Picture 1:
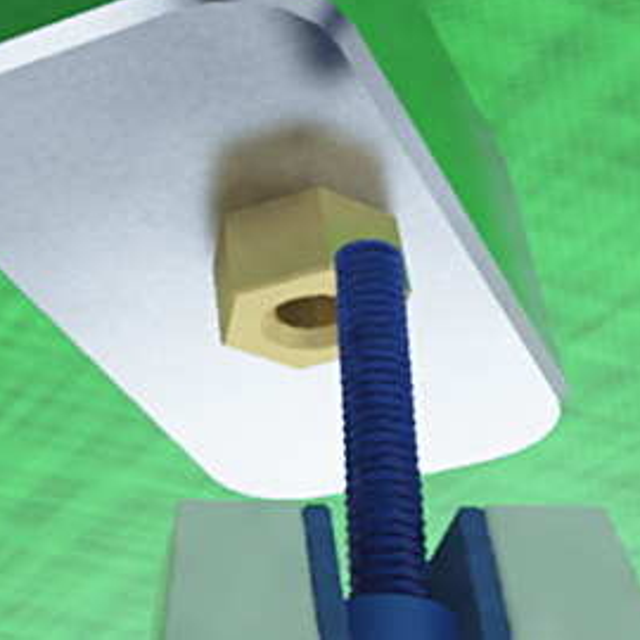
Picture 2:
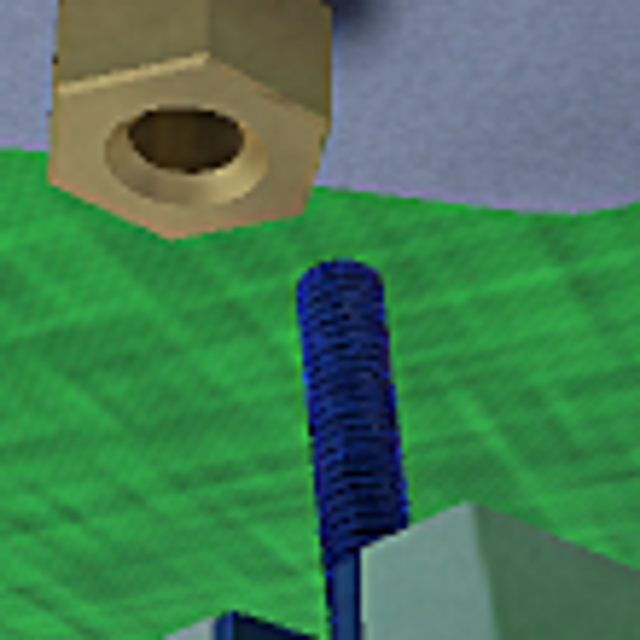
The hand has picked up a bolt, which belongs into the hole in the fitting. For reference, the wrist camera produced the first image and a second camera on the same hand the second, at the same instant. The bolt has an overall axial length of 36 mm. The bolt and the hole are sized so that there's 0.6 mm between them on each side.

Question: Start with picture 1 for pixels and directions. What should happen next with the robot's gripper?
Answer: Swing the bolt's rear end 6° right and 3° farther from the camera, pivoting on its tip. Shift the bolt 6 mm left and 13 mm farther from the camera. Then slide it straight in.
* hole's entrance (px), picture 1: (314,322)
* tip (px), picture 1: (368,257)
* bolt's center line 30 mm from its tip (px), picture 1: (390,602)
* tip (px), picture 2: (338,284)
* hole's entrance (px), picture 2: (186,158)
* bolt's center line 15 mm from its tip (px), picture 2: (359,478)
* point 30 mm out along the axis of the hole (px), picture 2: (172,609)
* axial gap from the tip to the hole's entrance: 2 mm
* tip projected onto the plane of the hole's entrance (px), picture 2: (338,258)
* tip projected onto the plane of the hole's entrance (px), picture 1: (365,237)
